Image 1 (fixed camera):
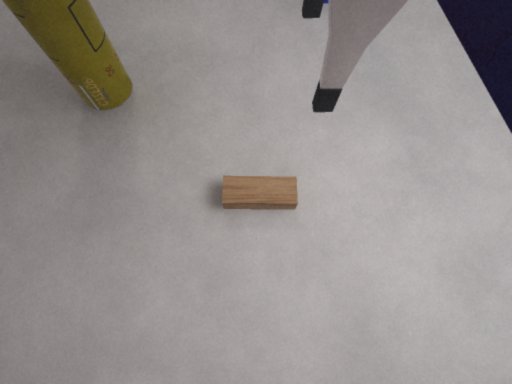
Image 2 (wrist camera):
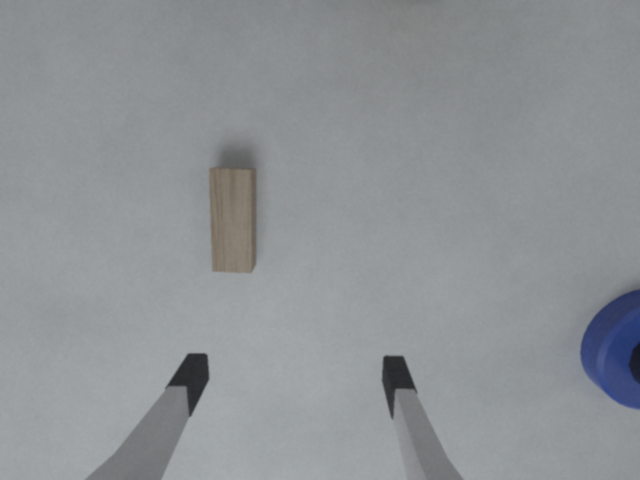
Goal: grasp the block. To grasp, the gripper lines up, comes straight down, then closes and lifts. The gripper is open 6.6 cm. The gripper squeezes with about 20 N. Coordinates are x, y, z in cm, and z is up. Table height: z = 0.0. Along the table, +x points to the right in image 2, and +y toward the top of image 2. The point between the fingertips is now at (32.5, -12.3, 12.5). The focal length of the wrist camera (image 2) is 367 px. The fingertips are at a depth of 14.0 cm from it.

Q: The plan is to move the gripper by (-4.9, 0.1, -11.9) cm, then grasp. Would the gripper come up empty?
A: No
